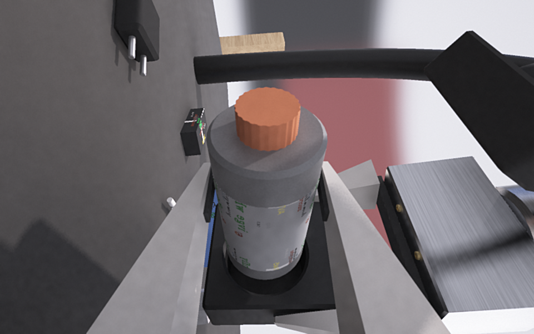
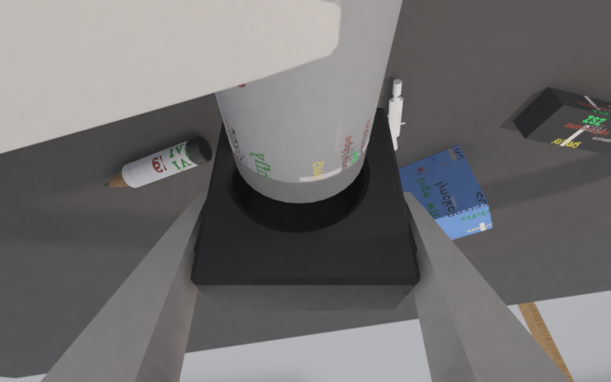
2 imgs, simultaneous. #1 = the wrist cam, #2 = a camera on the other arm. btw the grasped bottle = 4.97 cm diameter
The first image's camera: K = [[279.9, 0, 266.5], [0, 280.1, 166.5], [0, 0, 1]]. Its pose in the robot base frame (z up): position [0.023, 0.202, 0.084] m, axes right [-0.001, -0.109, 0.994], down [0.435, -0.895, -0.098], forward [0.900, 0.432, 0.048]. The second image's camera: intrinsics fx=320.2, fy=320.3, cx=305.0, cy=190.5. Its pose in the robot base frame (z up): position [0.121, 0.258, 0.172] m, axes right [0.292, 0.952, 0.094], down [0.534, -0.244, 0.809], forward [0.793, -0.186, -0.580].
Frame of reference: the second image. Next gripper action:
It's lined up and straight, so slide it straight in.
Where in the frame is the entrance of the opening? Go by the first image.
(265, 251)
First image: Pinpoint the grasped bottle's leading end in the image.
(264, 242)
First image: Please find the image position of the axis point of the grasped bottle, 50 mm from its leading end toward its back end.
(265, 197)
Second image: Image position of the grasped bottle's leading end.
(299, 151)
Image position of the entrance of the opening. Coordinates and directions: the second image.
(298, 168)
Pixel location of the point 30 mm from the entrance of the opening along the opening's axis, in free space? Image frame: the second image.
(296, 113)
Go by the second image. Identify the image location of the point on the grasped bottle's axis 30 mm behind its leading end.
(298, 88)
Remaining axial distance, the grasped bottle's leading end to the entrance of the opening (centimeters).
1.02 cm
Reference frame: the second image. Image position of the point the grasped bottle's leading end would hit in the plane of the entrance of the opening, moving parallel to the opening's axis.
(300, 167)
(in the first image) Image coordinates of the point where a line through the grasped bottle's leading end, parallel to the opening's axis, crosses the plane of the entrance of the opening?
(264, 250)
